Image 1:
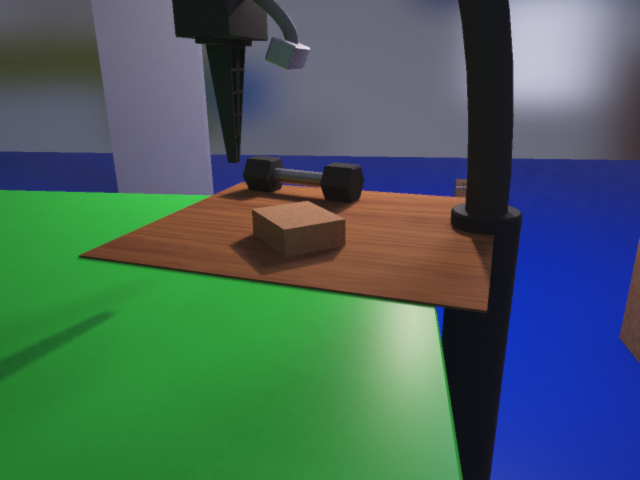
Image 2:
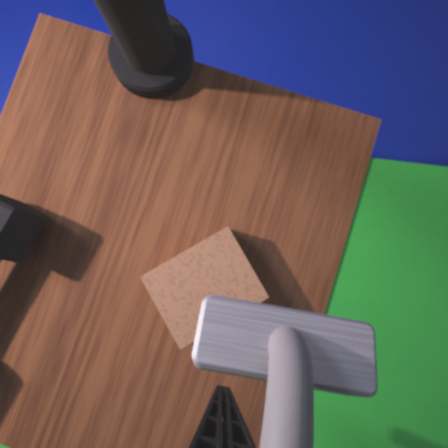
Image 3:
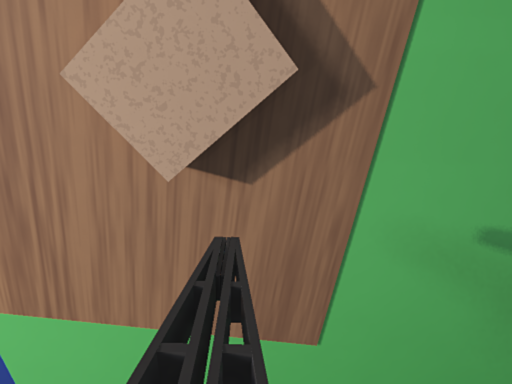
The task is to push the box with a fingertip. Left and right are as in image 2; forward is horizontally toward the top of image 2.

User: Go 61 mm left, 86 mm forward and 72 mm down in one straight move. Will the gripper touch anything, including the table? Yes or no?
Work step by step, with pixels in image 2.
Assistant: Path of the gripper's tip: (222, 393) to (160, 269)
Height above the table: 99 mm to 27 mm
After 119 mm, a finger hits the box at (164, 270).
Answer: Yes
